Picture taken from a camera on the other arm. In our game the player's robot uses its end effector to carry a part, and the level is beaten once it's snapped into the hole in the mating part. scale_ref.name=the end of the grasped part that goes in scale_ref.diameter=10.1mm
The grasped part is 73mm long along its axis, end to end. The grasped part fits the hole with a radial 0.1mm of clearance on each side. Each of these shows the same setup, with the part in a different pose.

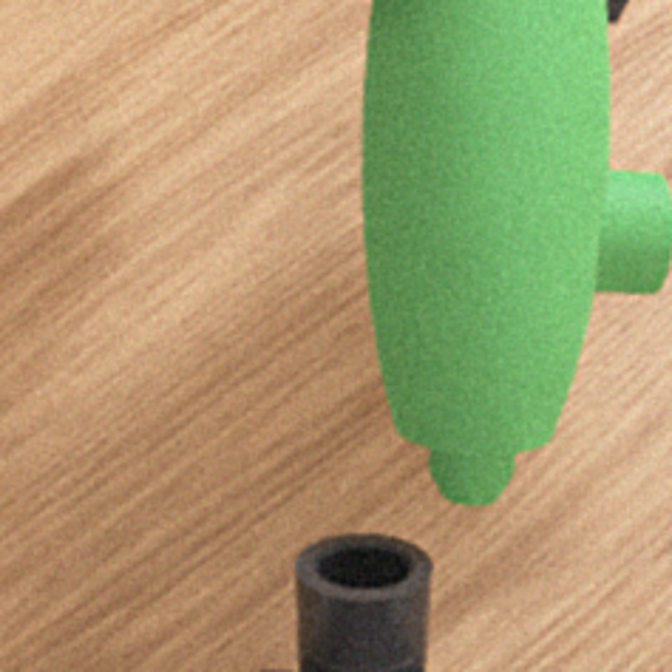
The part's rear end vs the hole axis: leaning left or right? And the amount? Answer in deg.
0 degrees

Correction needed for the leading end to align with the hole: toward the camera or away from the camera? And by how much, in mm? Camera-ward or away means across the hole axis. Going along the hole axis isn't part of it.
8 mm toward

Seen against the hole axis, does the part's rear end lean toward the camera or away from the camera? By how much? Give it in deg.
3 degrees away

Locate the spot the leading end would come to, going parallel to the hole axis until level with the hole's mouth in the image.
(467,536)

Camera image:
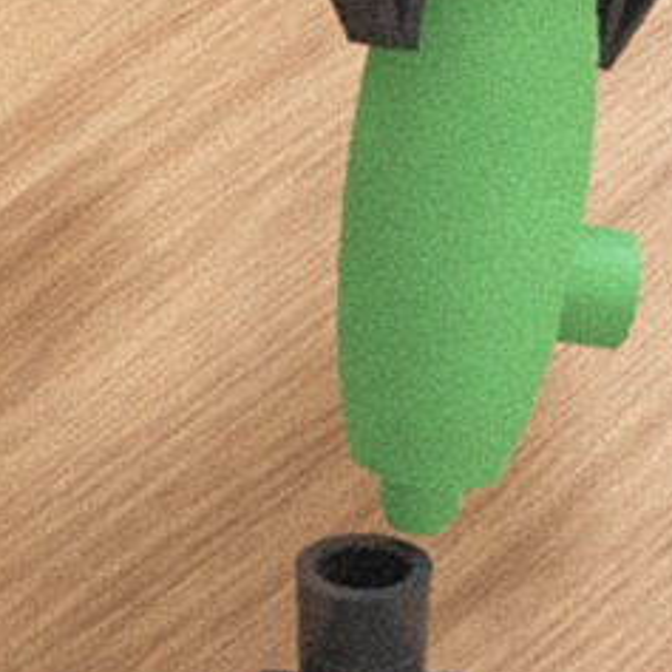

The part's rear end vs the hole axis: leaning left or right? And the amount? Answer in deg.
6 degrees right

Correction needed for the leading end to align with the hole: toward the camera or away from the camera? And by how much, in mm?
9 mm toward

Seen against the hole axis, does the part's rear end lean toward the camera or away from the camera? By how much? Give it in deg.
4 degrees away

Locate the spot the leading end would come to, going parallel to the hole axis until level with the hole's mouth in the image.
(415,530)
